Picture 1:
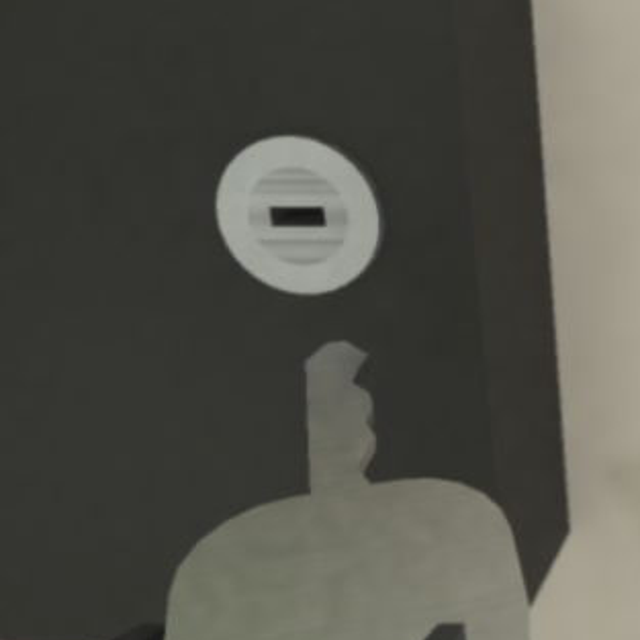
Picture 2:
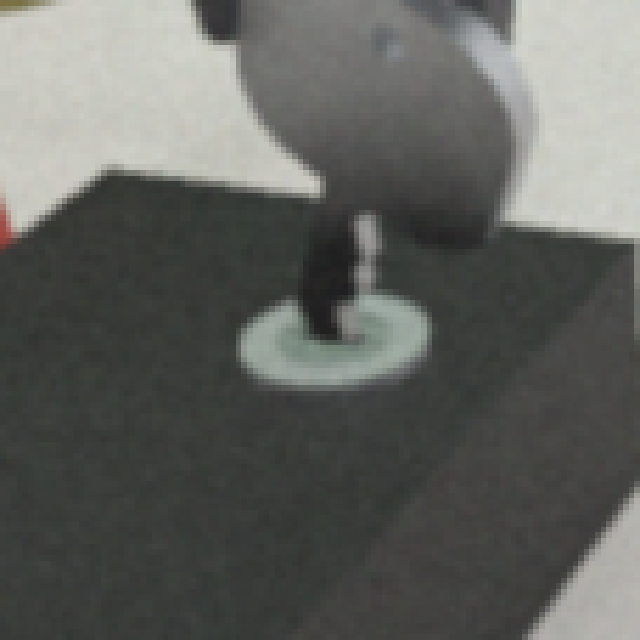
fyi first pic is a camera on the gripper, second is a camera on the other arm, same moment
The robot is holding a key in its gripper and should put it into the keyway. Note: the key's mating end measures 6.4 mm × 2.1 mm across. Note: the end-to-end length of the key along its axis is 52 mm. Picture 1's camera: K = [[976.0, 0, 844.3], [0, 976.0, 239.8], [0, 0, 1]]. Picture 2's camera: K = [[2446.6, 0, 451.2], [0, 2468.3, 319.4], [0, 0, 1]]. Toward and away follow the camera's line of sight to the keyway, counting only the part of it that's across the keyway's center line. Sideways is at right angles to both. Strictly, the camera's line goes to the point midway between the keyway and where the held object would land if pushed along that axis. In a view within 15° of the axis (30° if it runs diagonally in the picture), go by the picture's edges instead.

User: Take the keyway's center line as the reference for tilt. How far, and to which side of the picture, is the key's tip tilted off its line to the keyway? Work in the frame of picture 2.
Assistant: 11° to the left
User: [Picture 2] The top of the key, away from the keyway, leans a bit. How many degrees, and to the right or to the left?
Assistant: 11° to the right
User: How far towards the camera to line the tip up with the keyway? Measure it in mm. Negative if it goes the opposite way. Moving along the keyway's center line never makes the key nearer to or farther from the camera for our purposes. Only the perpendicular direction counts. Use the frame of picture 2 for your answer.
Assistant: -15.9
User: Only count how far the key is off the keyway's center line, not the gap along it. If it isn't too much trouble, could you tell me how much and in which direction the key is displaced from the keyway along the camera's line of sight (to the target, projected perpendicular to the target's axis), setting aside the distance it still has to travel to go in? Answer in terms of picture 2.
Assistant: 15.9 mm toward the camera
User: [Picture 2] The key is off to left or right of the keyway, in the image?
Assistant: Left
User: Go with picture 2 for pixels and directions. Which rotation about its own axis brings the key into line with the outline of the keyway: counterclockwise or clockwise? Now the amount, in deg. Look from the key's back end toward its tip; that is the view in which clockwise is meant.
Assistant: Counterclockwise, 8°
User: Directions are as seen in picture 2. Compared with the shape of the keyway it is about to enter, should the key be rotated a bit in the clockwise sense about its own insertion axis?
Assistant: No
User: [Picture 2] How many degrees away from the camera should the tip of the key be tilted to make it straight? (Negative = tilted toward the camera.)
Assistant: -31°
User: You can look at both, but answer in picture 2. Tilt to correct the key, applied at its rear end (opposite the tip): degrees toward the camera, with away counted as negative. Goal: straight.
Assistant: -31°
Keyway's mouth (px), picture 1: (297, 216)
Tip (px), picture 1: (336, 349)
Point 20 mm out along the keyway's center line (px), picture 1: (191, 257)
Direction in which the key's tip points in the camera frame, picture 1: [-0.43, -0.52, 0.74]
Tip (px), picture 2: (324, 334)
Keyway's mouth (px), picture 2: (334, 337)
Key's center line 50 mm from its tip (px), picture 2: (401, 4)
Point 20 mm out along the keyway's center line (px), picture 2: (312, 161)
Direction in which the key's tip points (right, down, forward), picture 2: [-0.17, 0.53, 0.83]
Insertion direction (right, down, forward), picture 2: [0.08, 0.88, 0.47]
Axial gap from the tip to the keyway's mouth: 8.9 mm
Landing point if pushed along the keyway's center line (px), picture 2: (334, 414)
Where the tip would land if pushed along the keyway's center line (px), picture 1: (372, 325)
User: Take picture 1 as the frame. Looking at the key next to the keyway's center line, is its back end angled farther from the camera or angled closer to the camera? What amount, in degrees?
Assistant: Closer, 15°
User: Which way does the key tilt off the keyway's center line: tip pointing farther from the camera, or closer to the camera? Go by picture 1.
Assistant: Farther
